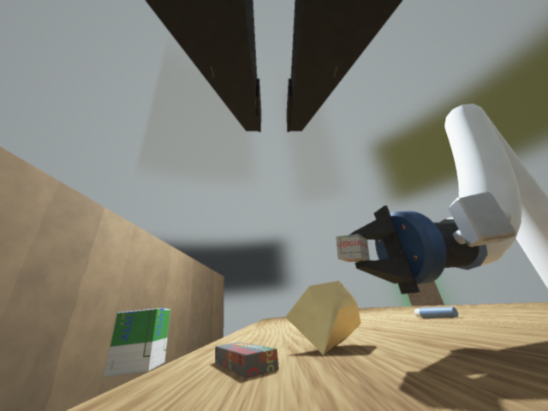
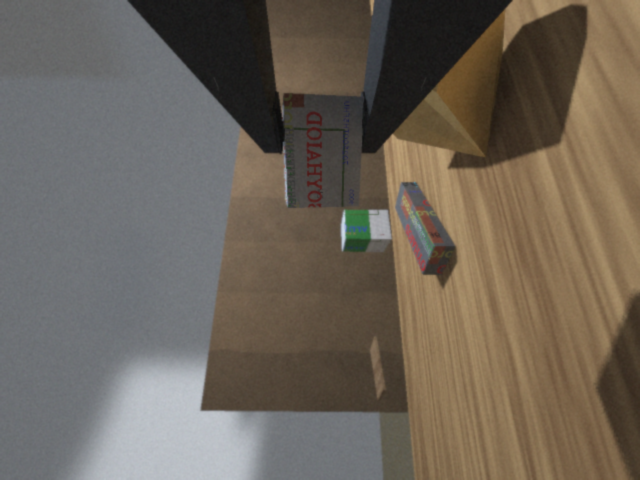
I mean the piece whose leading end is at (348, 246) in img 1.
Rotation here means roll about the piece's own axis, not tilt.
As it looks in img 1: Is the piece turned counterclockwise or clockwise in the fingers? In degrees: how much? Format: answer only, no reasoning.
9.3° clockwise
